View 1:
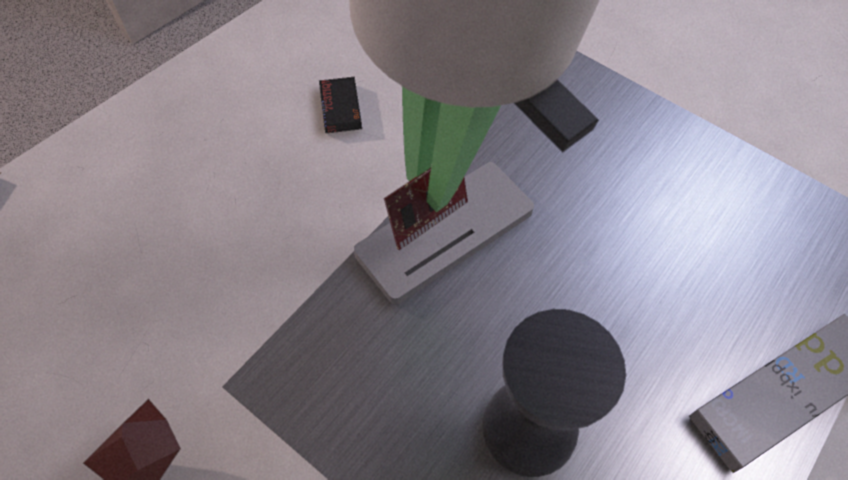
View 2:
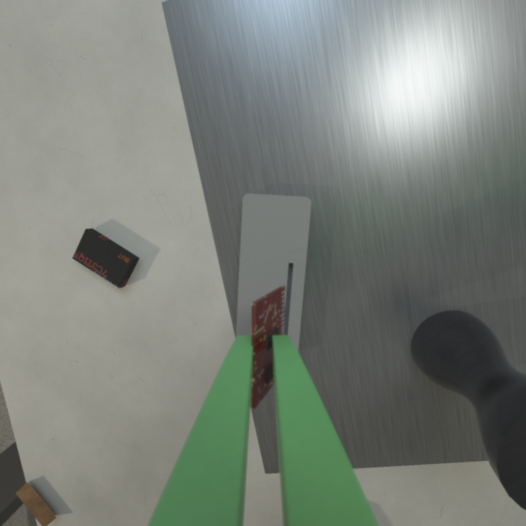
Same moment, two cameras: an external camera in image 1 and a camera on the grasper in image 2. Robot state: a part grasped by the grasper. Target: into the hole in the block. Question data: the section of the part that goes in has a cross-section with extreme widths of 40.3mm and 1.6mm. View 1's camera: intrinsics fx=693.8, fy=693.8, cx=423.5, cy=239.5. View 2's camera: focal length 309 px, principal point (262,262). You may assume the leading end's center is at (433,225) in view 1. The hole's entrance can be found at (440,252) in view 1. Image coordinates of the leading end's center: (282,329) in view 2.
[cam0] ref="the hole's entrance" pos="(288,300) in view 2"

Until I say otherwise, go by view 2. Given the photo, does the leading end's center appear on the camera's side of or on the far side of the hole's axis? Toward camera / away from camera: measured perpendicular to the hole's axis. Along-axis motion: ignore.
far side
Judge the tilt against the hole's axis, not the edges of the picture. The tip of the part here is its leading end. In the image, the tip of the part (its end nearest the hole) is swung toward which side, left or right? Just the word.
right
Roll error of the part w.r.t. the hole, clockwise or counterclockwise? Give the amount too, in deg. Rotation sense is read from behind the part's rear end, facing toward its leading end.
counterclockwise, 4 deg
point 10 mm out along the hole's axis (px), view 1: (440,241)
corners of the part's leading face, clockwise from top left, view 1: (397,248), (465,200), (468,202), (399,250)
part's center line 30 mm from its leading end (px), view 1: (423,175)
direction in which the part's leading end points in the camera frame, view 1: [0.15, 0.67, 0.72]
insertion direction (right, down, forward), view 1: [-0.02, 0.50, 0.87]
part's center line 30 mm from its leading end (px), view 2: (254,356)
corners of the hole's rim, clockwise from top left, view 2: (288,262), (293,263), (287,336), (282,335)
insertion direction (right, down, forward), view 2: [0.14, -0.16, 0.98]
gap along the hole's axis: 30 mm
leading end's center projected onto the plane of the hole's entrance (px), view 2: (287,308)
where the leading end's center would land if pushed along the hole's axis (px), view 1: (431,257)
